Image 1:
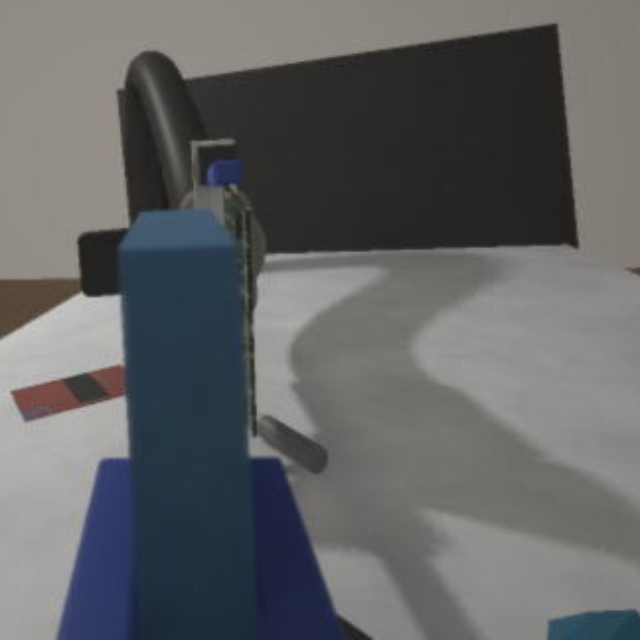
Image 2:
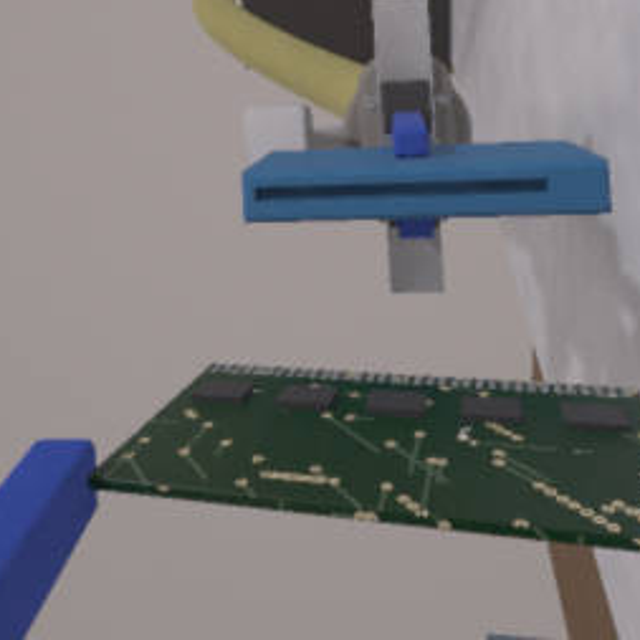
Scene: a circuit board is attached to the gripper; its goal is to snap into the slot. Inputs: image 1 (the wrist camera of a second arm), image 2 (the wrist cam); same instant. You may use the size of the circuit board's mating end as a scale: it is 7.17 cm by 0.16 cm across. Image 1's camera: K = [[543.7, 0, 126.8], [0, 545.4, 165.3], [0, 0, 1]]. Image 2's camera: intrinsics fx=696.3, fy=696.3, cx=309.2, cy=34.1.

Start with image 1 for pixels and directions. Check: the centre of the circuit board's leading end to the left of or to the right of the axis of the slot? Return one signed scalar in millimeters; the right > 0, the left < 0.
21.1

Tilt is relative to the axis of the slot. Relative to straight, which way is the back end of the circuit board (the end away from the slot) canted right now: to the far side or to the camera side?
Camera side

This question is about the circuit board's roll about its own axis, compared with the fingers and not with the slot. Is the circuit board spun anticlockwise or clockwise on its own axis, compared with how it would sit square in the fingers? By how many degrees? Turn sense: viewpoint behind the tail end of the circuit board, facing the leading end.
1 deg clockwise

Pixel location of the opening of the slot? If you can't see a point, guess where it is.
[181, 417]

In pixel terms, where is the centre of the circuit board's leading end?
[251, 327]

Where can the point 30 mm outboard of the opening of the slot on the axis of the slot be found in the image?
[179, 360]

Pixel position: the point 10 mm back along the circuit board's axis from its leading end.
[244, 313]

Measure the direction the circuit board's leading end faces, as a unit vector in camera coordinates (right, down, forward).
[-0.01, 0.14, -0.99]

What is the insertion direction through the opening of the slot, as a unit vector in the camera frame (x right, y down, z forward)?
[-0.08, 0.01, -1.00]

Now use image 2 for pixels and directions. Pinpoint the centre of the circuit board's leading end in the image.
[408, 379]

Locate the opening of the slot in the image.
[398, 190]

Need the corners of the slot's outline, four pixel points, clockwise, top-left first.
[254, 187], [548, 178], [549, 193], [255, 202]

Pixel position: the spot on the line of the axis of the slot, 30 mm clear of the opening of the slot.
[398, 216]

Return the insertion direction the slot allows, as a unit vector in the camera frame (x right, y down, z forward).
[0.13, 0.04, 0.99]

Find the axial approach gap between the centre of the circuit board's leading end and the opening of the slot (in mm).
57.3

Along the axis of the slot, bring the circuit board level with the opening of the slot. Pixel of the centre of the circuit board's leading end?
[405, 277]

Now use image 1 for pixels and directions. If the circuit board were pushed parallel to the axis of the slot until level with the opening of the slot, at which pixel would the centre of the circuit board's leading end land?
[294, 418]
